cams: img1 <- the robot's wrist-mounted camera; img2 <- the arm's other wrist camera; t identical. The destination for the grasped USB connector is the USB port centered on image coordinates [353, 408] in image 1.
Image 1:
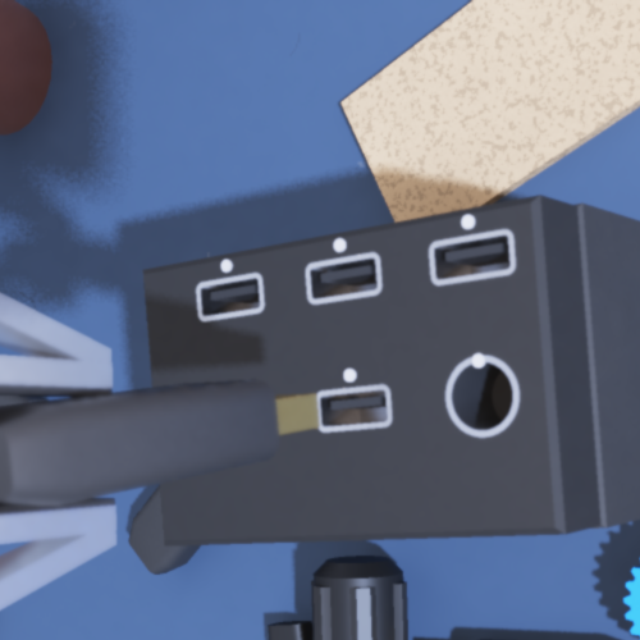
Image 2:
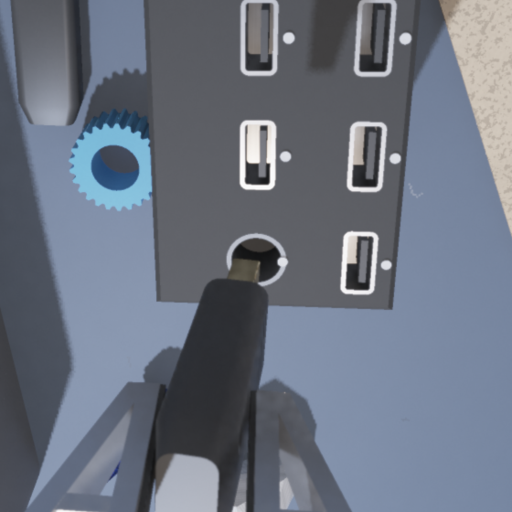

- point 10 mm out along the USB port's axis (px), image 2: (255, 175)
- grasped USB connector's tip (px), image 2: (244, 291)
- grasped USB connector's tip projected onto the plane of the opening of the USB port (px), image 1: (411, 407)
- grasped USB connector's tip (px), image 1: (282, 411)
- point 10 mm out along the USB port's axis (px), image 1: (318, 409)
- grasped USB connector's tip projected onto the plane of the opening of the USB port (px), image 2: (253, 205)
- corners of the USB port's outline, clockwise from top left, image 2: (244, 124), (271, 124), (270, 185), (244, 185)
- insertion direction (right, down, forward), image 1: [0.54, -0.06, 0.84]
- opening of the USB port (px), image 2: (257, 155)
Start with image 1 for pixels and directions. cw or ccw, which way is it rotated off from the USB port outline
cw
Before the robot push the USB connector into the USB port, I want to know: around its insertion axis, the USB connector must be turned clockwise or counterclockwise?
Counterclockwise
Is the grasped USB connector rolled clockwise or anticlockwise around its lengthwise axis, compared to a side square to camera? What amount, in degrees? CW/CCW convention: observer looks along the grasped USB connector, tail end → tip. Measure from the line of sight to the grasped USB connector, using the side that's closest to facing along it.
clockwise, 6 degrees
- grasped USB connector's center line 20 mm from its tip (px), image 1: (183, 428)
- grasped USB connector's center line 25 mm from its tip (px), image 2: (221, 372)
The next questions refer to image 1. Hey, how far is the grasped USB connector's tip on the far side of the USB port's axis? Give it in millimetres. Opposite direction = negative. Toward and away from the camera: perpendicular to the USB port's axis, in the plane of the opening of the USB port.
-10.8
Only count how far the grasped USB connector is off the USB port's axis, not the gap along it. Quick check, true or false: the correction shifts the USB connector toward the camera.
False
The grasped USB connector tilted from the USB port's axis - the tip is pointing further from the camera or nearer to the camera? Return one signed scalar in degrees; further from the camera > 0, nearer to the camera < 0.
-1
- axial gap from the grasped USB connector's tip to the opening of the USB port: 34.5 mm
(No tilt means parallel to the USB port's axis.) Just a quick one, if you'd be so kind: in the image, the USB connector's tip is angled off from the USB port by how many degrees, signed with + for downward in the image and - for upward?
-5°
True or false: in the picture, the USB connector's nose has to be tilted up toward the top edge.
False
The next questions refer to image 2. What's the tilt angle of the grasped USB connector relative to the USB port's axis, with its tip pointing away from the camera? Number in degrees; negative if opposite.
1
